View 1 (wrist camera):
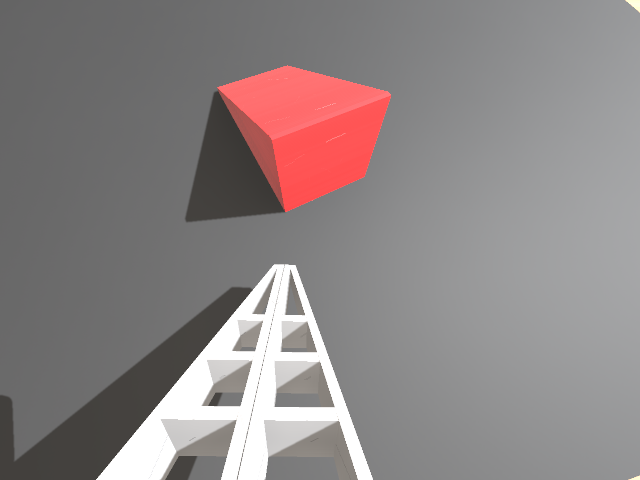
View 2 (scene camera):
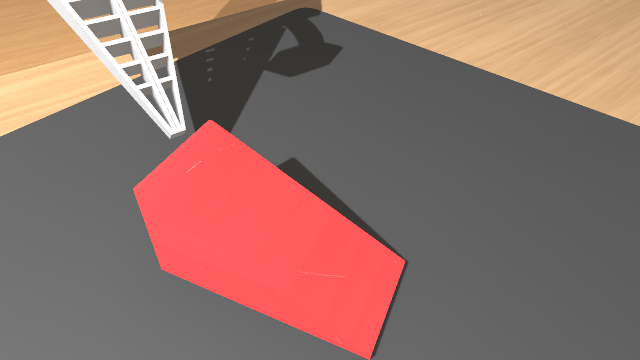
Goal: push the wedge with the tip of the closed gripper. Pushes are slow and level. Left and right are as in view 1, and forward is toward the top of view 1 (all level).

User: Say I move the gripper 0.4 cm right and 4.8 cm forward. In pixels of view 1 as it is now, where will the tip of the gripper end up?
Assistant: (299, 167)

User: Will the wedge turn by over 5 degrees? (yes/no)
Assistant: no

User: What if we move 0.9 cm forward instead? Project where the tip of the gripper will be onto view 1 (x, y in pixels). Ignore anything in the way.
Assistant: (286, 249)

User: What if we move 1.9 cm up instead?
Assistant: (279, 256)

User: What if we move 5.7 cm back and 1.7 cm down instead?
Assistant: (280, 443)

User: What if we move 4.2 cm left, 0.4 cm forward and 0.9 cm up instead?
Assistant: (160, 253)

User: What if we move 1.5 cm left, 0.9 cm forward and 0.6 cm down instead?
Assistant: (251, 253)

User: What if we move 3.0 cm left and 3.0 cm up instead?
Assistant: (159, 241)

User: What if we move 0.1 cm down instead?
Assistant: (285, 273)

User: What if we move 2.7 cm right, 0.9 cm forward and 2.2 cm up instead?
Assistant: (367, 226)
